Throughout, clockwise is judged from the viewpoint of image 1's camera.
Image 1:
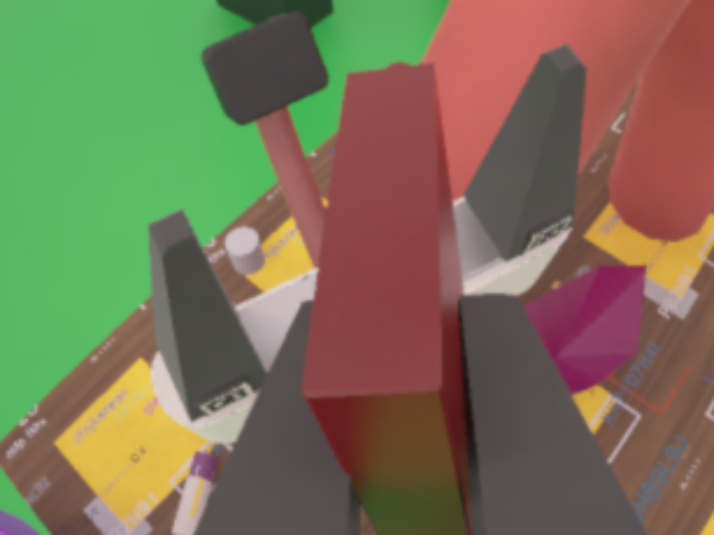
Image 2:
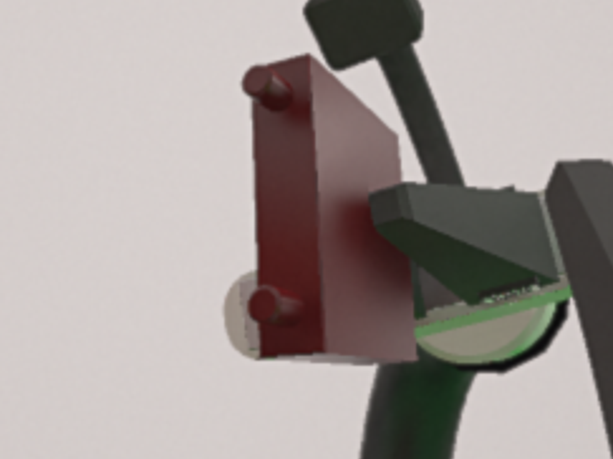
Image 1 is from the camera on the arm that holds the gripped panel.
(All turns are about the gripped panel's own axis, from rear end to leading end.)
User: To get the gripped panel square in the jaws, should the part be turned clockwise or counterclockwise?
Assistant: Clockwise
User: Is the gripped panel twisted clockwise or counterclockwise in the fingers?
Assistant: Counterclockwise
